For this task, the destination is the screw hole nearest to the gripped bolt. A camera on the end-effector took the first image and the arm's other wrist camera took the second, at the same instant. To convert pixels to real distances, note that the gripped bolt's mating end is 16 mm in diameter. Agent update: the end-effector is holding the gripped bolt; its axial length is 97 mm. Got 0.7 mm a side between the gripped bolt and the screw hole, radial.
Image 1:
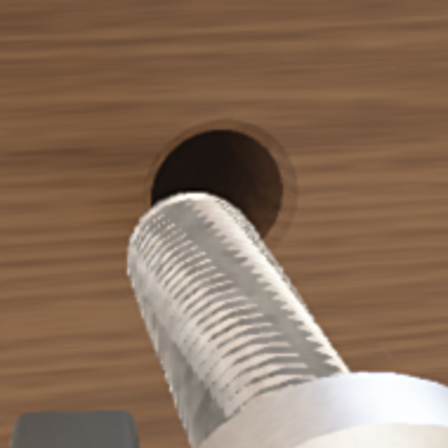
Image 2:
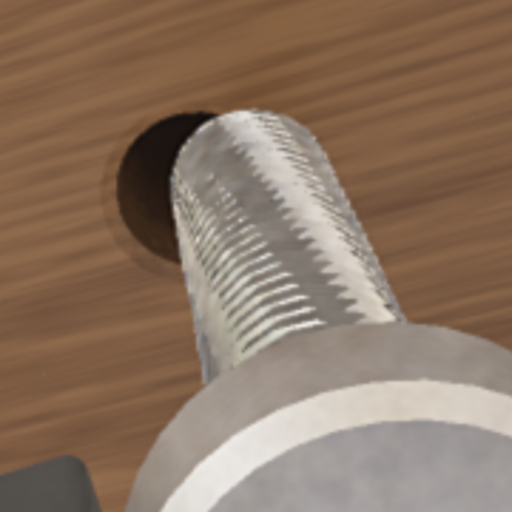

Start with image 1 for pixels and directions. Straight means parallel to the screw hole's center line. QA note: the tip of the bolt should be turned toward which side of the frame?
Left

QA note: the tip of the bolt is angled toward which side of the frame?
Right

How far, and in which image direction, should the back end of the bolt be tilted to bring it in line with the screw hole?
6° to the right

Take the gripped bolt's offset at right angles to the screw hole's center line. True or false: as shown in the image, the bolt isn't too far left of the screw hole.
False

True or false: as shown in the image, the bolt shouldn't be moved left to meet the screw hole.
True

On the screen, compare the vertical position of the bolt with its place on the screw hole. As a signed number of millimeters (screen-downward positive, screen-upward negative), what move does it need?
-3.7 mm

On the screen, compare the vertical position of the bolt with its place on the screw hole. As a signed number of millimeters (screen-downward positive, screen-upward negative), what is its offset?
+3.7 mm
